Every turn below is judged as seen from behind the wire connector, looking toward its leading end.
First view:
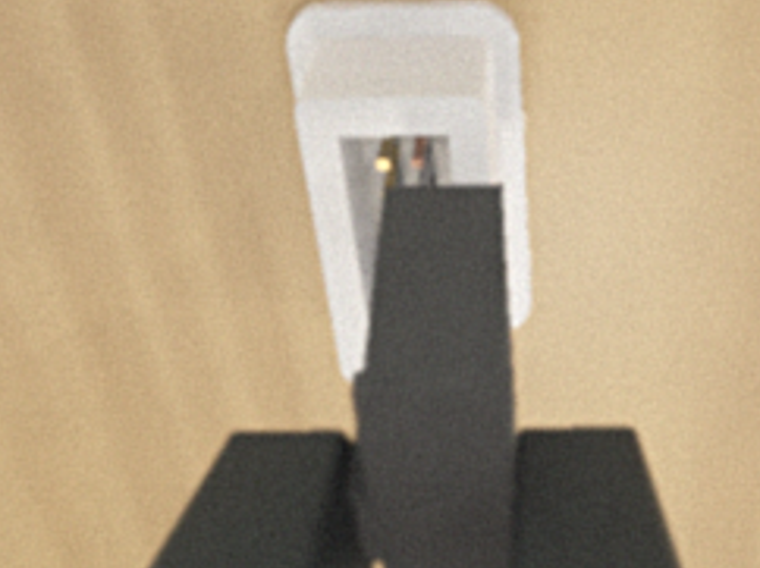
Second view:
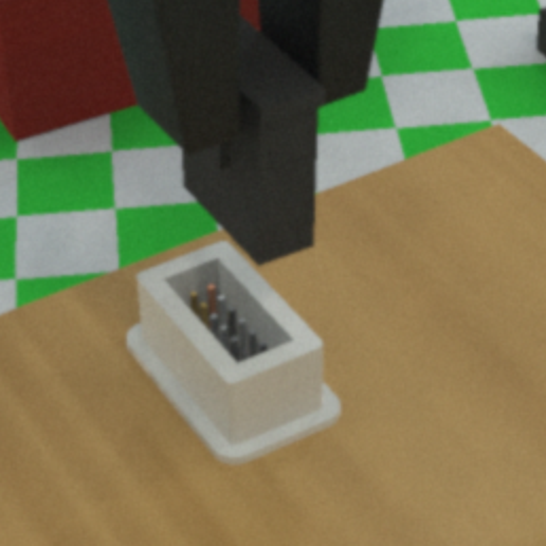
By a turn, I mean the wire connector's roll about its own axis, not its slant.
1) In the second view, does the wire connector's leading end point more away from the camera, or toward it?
Away

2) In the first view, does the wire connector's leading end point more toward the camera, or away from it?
Away

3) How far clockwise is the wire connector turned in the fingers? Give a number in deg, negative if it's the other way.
0
